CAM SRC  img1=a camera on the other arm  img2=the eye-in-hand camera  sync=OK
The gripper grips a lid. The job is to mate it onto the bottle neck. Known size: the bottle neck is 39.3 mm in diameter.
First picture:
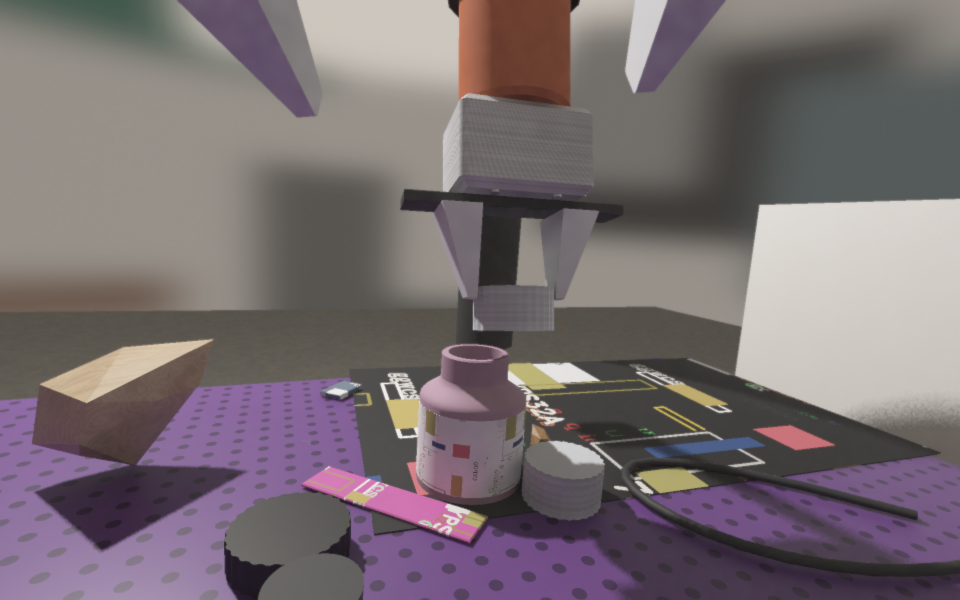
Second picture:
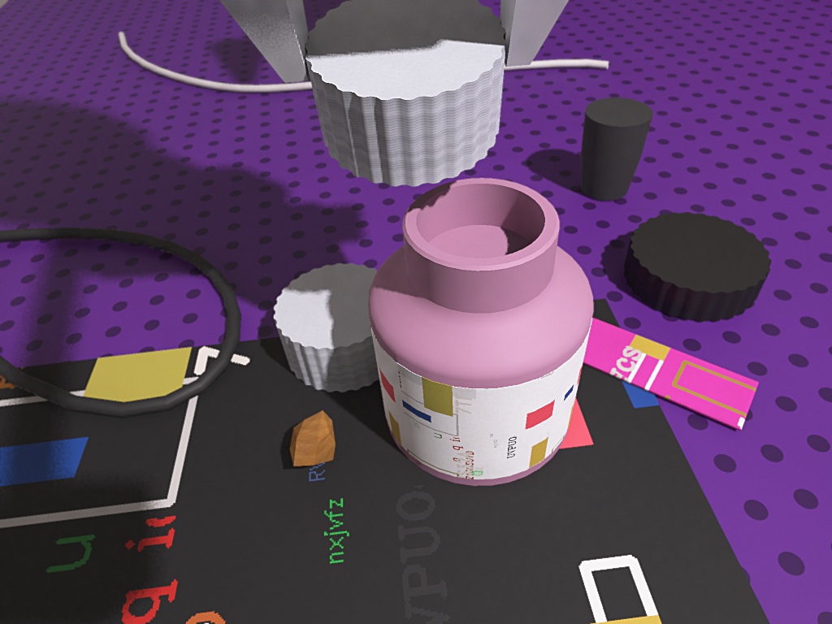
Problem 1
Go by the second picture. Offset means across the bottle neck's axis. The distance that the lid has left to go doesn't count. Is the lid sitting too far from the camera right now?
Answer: Yes

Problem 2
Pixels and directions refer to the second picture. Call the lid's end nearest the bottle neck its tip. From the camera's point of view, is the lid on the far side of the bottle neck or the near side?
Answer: The far side

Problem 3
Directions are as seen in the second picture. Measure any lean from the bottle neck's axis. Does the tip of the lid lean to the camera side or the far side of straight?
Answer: It leans to the far side, by 11°.

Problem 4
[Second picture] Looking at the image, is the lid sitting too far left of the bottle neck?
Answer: Yes

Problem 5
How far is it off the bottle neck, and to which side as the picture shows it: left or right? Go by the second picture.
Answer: 16.8 mm to the left
